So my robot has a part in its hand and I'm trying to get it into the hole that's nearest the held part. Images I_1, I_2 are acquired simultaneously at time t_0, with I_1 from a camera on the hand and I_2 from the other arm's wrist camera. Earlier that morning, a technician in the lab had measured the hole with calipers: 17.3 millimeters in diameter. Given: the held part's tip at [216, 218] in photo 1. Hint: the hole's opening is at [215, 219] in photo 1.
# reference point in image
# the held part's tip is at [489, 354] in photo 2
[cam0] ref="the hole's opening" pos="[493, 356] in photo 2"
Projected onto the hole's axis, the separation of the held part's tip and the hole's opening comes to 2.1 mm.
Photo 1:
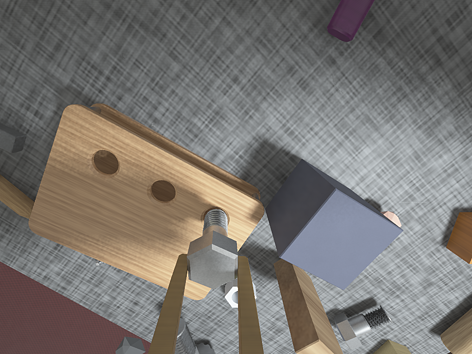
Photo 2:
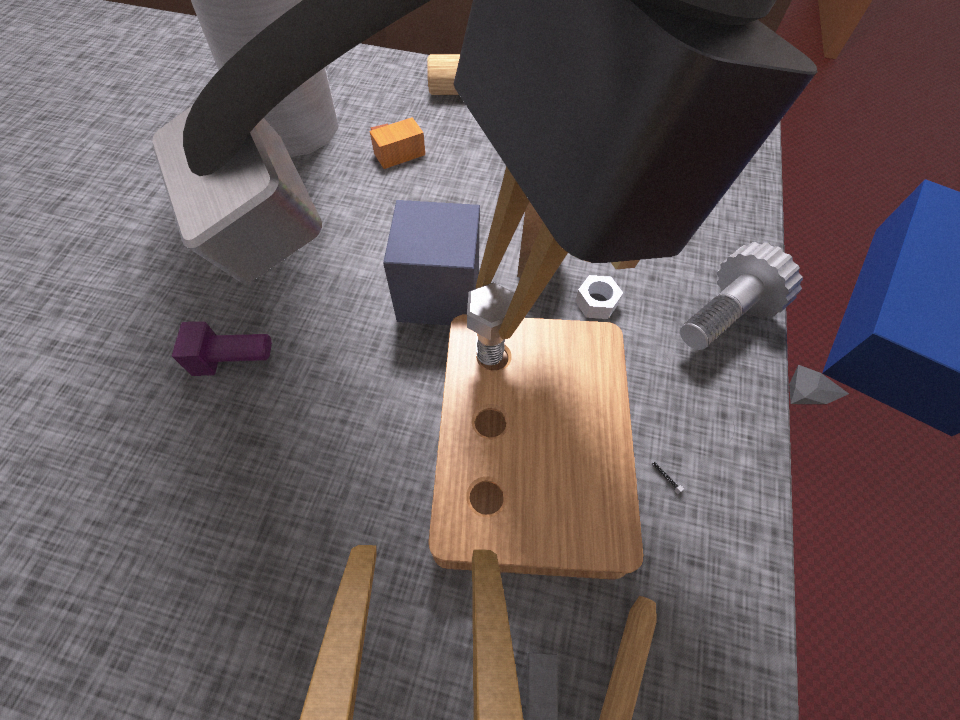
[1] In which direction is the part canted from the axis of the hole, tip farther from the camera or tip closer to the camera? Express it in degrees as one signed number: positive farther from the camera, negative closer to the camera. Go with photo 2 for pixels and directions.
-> -2

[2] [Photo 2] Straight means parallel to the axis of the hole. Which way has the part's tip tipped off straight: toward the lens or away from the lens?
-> Toward the lens, by 2°.
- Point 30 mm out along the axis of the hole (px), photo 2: [496, 327]
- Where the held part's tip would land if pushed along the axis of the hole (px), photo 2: [489, 356]
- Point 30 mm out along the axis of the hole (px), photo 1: [211, 246]
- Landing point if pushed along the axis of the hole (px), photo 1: [216, 216]
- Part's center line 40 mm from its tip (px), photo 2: [492, 312]
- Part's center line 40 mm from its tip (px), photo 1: [213, 258]
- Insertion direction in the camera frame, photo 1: [-0.01, -0.34, 0.94]

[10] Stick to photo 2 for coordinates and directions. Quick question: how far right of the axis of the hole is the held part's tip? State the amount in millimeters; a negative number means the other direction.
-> -2.3

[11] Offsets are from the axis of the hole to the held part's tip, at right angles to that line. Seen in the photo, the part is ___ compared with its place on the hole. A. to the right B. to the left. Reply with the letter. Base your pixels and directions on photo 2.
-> B
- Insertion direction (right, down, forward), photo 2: [-0.01, 0.48, 0.87]
